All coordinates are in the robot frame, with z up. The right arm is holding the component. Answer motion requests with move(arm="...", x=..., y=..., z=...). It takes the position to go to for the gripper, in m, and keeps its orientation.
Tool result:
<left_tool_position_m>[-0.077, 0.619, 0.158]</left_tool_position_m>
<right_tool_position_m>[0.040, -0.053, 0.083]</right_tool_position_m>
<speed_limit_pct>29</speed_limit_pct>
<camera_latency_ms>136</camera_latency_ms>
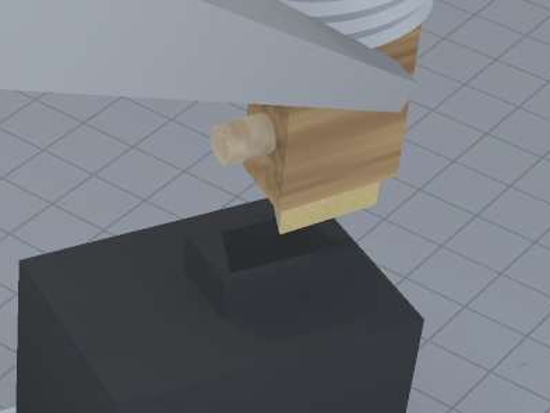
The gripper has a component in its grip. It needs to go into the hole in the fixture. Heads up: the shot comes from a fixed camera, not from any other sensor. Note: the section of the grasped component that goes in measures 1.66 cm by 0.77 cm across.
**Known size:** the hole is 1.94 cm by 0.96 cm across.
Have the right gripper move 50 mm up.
move(arm="right", x=0.040, y=-0.053, z=0.133)

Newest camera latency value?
136 ms
